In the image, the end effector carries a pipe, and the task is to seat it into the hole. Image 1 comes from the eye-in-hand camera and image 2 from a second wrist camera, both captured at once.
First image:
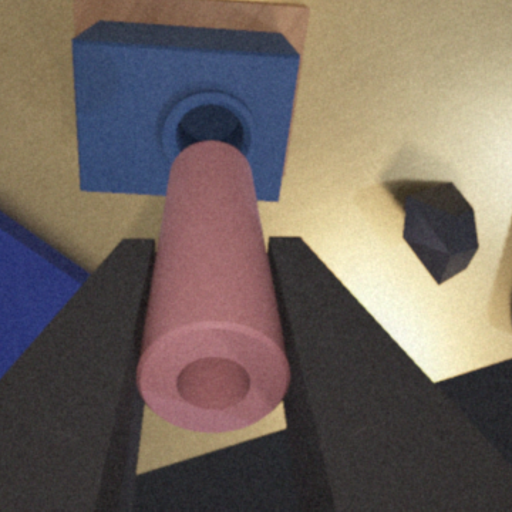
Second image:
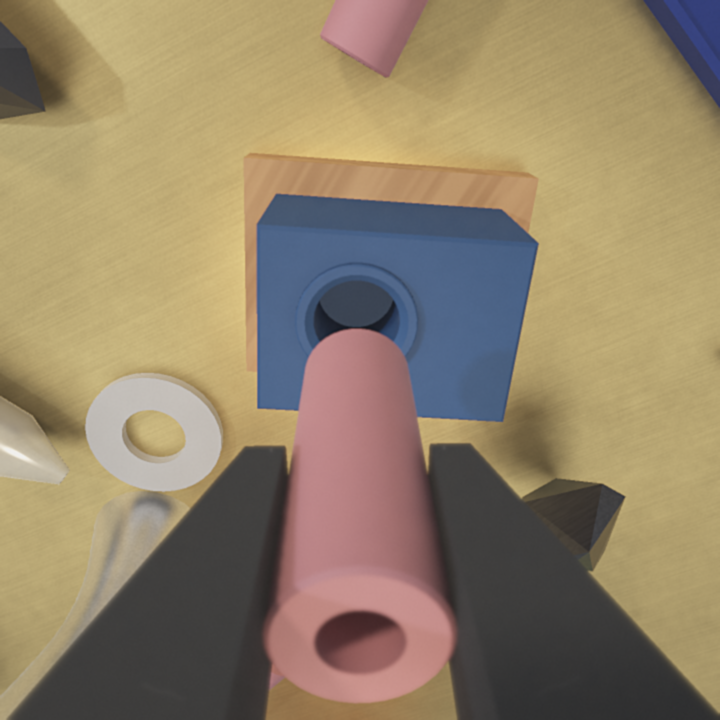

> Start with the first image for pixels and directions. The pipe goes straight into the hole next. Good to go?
Yes. It's lined up and straight, so slide it straight in.
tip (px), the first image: (210, 179)
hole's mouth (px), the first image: (209, 139)
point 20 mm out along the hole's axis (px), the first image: (210, 167)
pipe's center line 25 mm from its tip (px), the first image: (211, 233)
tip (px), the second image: (356, 376)
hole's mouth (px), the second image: (356, 324)
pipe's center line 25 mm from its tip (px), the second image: (357, 447)
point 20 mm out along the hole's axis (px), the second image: (357, 360)
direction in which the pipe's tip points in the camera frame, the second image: [-0.01, -0.43, 0.90]
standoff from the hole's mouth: 27.5 mm
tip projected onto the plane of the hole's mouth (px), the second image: (356, 325)
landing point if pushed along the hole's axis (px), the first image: (210, 139)
